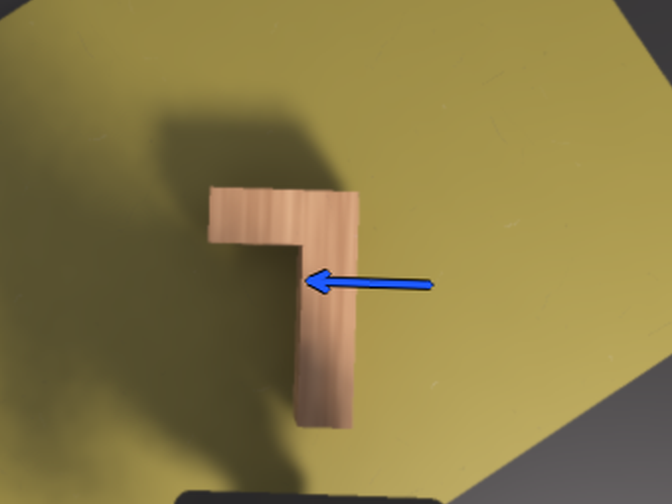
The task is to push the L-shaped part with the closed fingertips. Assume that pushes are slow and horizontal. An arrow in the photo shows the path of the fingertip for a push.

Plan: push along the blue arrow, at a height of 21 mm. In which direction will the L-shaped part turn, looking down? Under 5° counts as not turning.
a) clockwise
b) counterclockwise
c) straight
c
